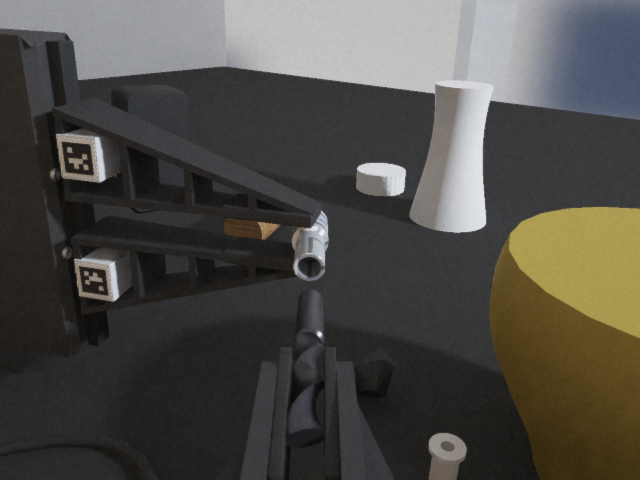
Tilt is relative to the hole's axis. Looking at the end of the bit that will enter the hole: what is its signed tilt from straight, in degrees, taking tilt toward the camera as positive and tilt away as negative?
-12°
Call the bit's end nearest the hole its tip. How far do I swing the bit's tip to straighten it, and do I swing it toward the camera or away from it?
12°, toward the camera
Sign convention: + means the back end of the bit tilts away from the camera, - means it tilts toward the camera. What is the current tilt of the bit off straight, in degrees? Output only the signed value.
-12
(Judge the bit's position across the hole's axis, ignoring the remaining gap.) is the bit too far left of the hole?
no
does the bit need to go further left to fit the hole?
yes
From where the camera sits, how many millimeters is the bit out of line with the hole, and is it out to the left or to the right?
0.8 mm, to the right
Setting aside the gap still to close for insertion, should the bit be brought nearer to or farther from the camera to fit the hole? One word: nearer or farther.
nearer
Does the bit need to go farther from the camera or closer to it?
Closer to the camera, by 1.5 mm.
